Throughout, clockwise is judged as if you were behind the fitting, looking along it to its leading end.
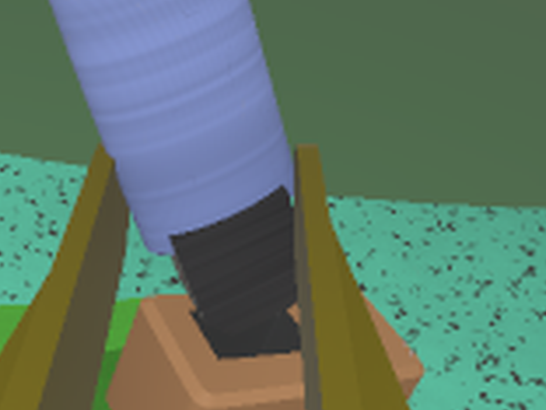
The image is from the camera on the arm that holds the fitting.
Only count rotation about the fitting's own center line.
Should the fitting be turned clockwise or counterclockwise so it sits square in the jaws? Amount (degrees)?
Clockwise, 24°

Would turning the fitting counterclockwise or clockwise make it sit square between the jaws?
Clockwise

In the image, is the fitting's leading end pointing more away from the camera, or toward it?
Away
